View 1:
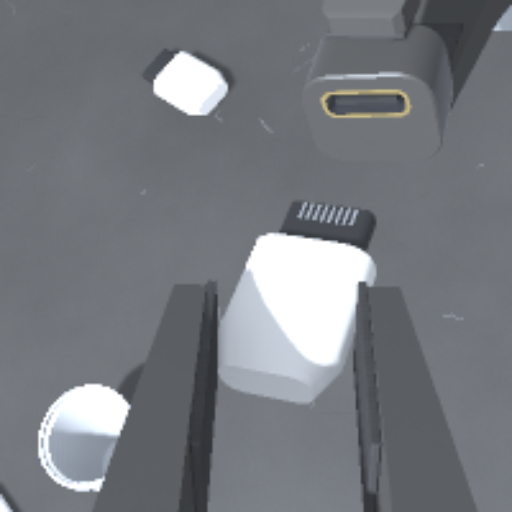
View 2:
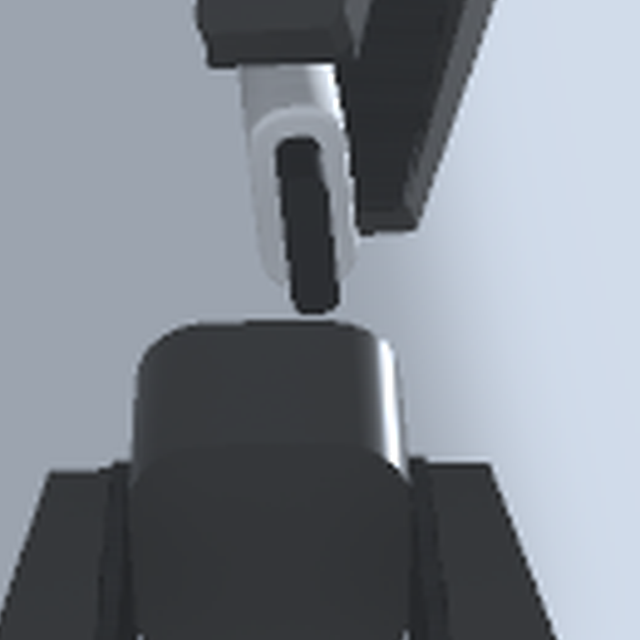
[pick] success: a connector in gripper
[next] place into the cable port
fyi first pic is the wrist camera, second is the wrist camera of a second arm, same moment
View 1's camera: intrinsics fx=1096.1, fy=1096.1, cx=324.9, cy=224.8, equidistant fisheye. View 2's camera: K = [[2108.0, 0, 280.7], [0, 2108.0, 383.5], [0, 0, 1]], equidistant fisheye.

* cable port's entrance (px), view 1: [365, 103]
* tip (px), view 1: [333, 213]
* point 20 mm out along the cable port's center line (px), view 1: [344, 177]
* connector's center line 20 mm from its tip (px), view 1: [296, 306]
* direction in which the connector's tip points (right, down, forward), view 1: [0.30, -0.75, 0.59]
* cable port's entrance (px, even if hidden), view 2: [319, 442]
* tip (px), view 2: [310, 248]
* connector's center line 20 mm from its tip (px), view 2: [296, 157]
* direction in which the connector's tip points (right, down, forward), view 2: [0.06, 0.54, -0.84]
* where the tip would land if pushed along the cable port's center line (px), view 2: [319, 442]
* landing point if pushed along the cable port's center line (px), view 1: [365, 103]
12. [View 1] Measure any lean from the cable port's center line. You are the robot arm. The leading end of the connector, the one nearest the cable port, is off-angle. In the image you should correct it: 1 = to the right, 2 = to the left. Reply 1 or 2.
2
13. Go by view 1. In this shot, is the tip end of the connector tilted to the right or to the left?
It's tilted to the right.
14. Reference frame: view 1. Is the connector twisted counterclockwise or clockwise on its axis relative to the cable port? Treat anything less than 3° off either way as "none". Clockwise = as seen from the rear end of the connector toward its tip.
clockwise
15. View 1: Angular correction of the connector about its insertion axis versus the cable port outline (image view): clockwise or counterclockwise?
counterclockwise
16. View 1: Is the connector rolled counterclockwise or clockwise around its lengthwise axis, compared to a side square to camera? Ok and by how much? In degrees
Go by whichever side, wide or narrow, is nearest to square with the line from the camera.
22° counterclockwise
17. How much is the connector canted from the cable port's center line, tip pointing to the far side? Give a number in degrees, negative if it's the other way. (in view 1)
-5
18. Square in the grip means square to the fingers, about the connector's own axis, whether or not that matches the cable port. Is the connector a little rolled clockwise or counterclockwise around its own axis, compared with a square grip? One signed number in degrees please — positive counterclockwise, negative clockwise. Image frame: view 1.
11
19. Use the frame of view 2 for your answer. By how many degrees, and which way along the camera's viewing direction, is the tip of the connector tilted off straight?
6° toward the camera
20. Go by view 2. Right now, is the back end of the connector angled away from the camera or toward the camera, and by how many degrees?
Away from the camera, 6 degrees
